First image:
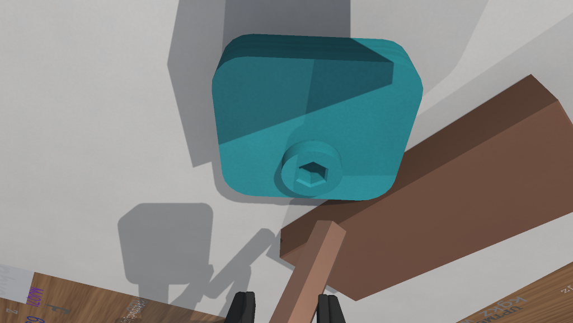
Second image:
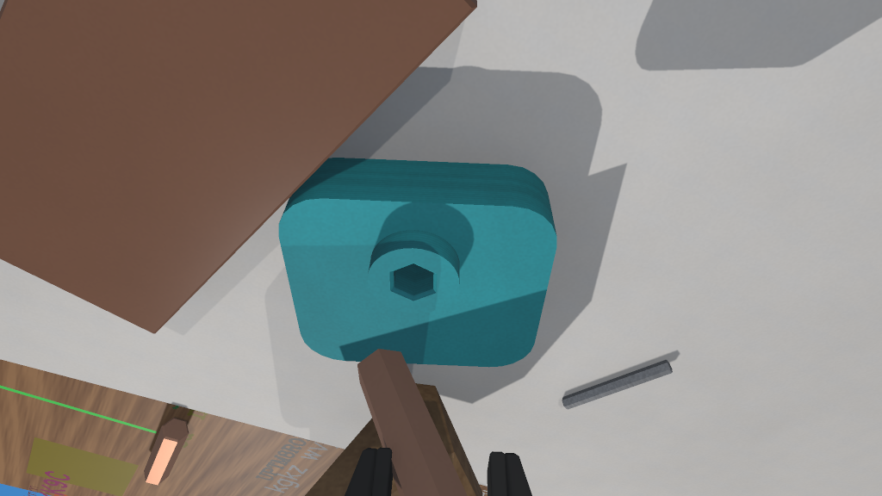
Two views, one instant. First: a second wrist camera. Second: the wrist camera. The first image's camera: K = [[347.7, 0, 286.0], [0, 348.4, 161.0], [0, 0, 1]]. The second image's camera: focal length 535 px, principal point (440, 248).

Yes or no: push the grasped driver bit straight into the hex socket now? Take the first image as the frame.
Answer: No. Tilt the grasped driver bit's rear end 24° right and 4° towards the camera, pivoting on its leading end. Shift the grasped driver bit 4.7 mm left. Then slide it straight in.
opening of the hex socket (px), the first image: (311, 175)
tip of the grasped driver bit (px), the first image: (331, 228)
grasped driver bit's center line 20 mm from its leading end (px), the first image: (301, 297)
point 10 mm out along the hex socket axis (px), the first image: (312, 198)
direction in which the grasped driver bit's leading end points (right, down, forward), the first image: [0.42, -0.67, 0.60]
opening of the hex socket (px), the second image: (413, 282)
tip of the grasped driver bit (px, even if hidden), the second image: (379, 364)
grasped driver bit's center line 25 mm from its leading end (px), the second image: (428, 485)
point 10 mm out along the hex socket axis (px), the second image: (409, 319)
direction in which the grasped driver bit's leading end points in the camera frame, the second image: [-0.37, -0.53, 0.76]
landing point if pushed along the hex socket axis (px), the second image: (390, 282)
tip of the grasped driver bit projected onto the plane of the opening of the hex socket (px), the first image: (327, 174)
